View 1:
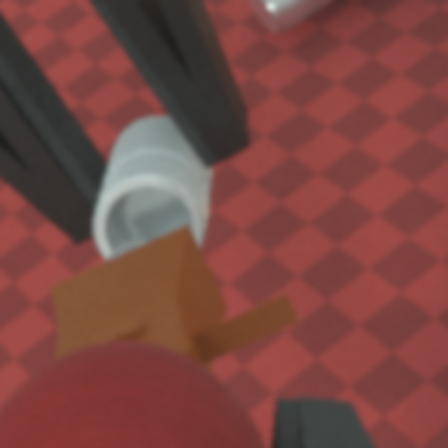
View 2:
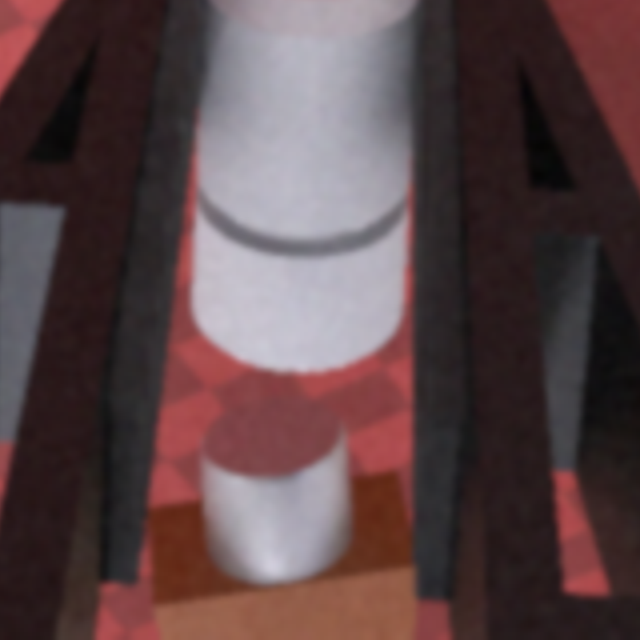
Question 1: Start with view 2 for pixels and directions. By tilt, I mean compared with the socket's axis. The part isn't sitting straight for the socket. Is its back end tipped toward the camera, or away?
Toward
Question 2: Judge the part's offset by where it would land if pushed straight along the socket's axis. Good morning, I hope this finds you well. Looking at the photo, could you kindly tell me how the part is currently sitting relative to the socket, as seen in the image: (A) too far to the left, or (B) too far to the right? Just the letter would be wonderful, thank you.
A
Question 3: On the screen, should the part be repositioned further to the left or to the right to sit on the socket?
It should be repositioned further to the right.
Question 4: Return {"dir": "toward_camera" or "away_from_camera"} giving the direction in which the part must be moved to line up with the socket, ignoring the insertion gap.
{"dir": "toward_camera"}
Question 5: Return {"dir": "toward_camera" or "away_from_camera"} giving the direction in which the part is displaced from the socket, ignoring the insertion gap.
{"dir": "away_from_camera"}
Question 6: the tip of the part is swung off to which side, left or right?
left
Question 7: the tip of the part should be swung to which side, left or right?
right
